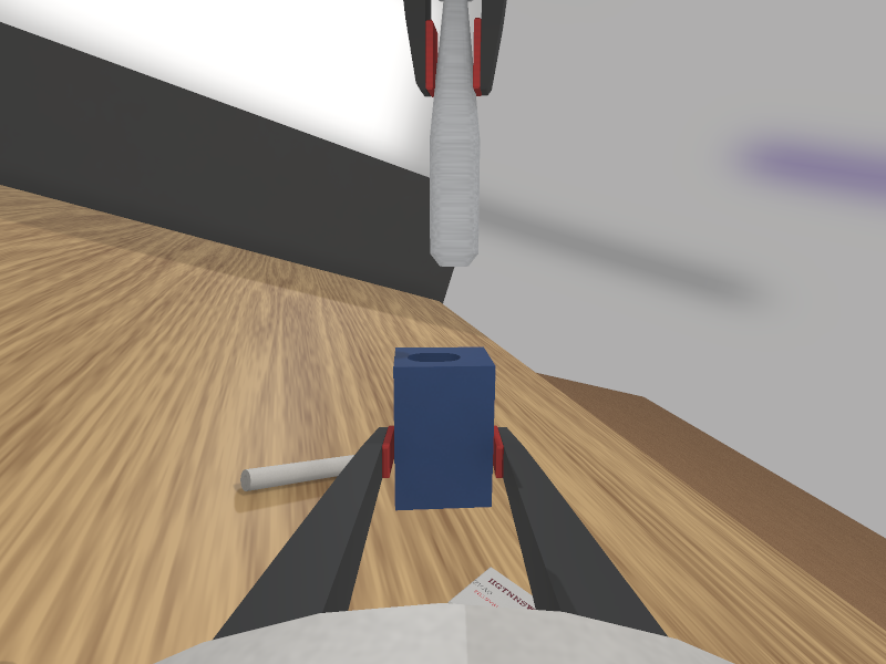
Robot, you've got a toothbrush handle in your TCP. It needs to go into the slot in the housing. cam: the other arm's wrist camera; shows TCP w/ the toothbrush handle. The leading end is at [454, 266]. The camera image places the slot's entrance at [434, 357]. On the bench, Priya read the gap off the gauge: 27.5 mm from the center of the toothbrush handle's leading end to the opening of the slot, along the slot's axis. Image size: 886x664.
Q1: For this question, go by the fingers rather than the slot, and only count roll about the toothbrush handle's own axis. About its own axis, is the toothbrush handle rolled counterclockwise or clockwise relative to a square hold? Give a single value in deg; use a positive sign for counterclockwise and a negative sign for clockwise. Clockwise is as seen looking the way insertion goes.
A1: +8
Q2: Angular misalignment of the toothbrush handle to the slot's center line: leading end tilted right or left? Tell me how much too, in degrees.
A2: 0°
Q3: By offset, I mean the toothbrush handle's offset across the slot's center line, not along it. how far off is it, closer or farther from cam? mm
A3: farther, 10 mm
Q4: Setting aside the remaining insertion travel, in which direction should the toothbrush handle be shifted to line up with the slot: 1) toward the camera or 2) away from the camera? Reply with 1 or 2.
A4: 1
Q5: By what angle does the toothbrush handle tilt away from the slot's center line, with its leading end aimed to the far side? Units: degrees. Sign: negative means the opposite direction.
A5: 0
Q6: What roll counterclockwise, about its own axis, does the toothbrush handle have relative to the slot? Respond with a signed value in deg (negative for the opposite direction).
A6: -4
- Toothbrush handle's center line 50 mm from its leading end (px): [455, 97]
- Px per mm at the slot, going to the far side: 0.8
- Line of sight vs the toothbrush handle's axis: 86°
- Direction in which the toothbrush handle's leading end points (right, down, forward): [0.00, 0.98, 0.20]
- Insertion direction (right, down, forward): [-0.01, 0.98, 0.20]
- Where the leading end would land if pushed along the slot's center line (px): [453, 349]
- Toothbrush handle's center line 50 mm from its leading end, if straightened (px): [456, 97]
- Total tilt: 1°
